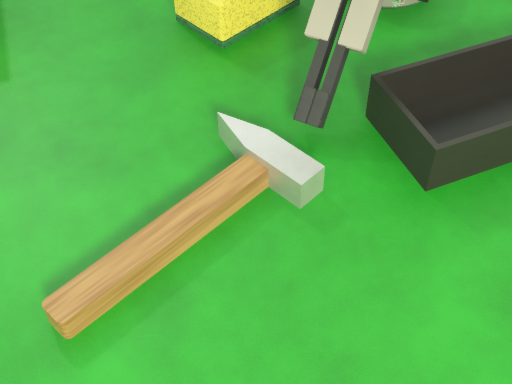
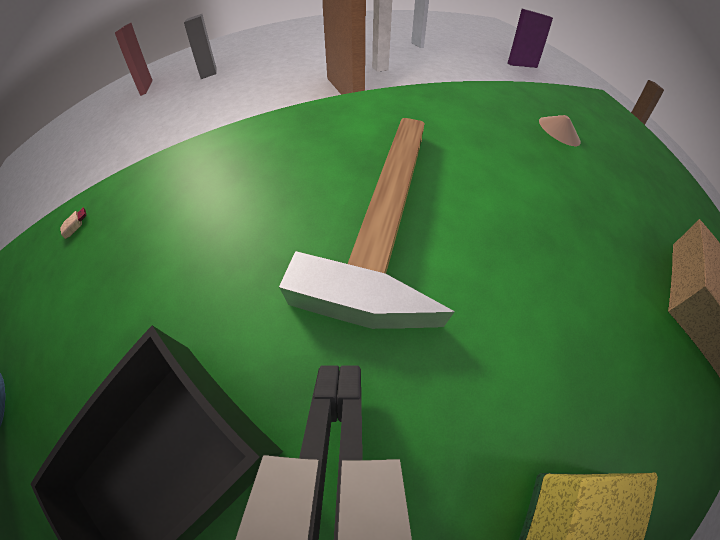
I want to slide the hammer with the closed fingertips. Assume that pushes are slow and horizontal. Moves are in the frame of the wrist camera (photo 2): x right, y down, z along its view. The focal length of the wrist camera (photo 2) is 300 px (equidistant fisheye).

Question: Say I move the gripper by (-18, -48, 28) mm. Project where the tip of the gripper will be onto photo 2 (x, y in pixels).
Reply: (309, 272)

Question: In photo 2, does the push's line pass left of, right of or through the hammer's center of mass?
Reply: Left of it

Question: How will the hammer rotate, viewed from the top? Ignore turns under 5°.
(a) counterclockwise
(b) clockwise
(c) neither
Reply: b

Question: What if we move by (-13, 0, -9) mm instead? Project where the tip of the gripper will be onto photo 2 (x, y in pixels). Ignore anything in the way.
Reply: (308, 384)

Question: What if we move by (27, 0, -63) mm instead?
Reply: (426, 453)
